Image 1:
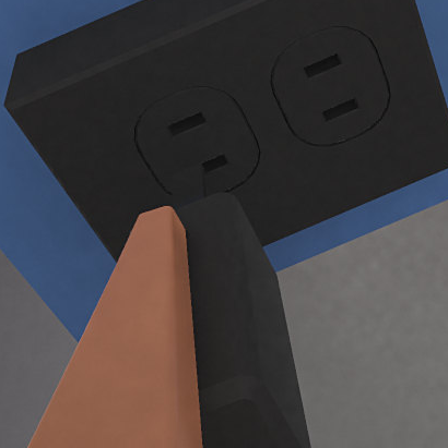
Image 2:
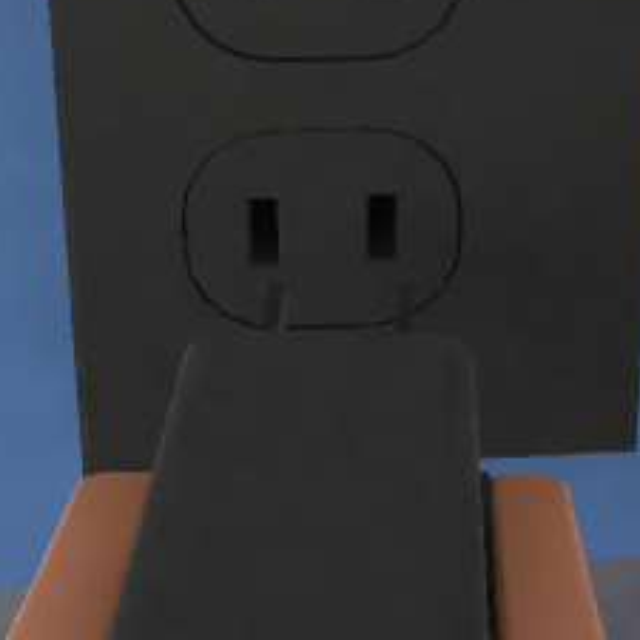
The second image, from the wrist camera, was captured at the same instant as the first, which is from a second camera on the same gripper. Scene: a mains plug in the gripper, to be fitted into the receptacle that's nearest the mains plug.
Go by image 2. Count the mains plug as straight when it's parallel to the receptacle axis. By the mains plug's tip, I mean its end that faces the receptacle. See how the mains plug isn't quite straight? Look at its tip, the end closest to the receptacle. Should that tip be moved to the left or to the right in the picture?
Left
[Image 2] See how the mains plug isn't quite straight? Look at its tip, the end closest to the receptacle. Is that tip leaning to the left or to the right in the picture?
Right
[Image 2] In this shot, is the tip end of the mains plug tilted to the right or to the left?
It's tilted to the right.
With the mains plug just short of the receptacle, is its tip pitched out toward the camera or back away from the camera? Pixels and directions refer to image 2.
Out toward the camera
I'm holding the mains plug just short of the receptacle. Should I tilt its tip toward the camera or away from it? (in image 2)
Away from the camera.
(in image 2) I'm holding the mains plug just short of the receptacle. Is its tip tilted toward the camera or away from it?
Toward the camera.
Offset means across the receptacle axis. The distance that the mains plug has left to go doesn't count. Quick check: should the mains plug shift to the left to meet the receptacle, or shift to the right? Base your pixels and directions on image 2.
It should shift to the left.
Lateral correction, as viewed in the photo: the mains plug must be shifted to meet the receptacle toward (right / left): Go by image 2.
Left
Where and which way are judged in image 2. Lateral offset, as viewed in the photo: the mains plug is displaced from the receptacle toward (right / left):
Right
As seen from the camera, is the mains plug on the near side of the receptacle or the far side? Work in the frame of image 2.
far
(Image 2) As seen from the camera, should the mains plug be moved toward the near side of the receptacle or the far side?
near
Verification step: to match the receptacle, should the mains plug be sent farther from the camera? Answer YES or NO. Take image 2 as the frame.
NO
